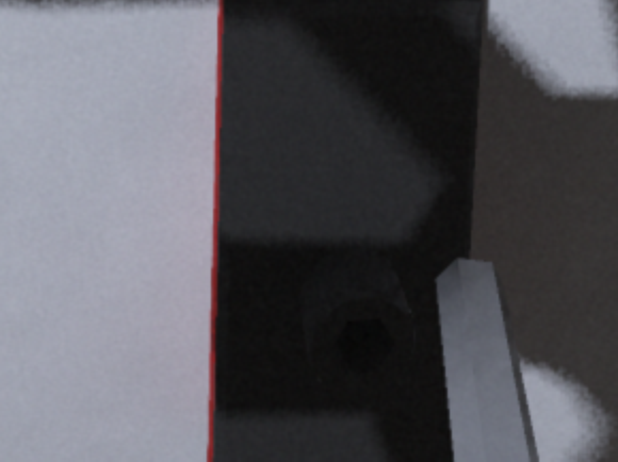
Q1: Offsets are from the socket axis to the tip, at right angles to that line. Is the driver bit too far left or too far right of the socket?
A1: right

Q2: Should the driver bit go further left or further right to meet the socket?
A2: left

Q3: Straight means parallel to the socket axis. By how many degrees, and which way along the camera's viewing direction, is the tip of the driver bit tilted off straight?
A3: 8° toward the camera

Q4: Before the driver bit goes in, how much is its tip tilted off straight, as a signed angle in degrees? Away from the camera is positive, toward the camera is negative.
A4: -8°

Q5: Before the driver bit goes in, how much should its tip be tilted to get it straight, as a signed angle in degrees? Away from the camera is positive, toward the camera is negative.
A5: +8°

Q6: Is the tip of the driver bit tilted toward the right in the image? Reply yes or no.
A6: yes

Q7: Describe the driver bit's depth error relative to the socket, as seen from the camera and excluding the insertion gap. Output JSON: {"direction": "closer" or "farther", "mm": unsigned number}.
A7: {"direction": "closer", "mm": 13}

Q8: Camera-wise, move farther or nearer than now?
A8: Farther

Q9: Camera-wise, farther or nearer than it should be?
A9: Nearer
